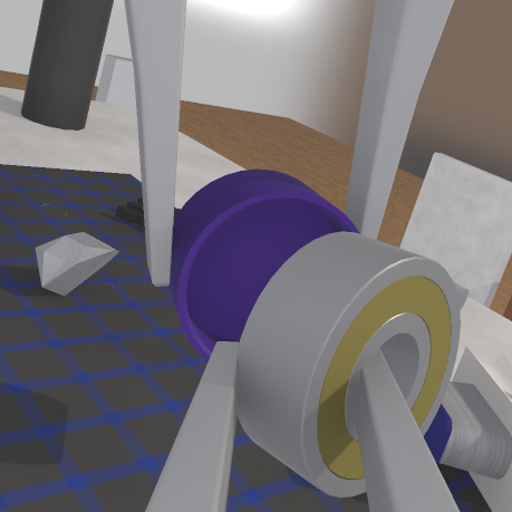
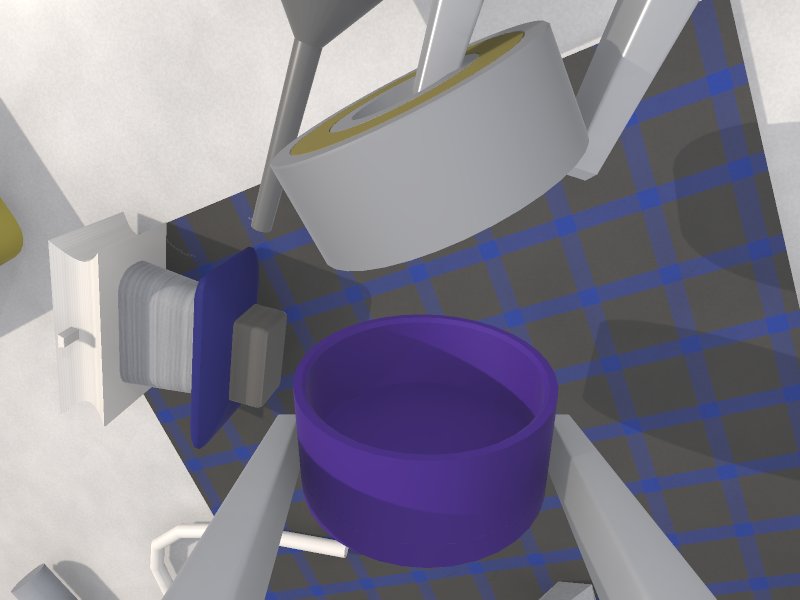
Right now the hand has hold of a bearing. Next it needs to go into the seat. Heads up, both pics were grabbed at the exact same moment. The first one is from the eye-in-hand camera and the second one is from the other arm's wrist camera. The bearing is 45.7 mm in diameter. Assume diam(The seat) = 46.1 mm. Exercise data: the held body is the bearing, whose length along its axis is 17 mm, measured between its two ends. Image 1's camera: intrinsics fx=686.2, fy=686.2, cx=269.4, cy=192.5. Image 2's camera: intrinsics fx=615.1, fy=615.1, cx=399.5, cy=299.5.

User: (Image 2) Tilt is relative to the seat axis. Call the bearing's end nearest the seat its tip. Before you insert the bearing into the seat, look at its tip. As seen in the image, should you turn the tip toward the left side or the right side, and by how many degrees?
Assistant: The left side, 25.9 degrees
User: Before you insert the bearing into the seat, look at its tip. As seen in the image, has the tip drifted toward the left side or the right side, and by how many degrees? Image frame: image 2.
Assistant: The right side, 25.9 degrees
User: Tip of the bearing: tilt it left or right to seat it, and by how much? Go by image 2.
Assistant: Left by 25.9°
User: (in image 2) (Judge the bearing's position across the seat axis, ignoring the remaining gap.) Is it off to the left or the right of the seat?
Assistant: right
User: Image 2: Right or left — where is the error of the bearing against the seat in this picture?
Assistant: Right
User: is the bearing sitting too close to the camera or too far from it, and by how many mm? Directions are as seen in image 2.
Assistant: too close to the camera, 4.5 mm
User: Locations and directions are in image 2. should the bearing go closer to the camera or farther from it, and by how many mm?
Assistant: farther from the camera, 4.5 mm
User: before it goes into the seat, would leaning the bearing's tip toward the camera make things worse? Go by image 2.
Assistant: no
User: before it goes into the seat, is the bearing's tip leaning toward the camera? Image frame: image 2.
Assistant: no
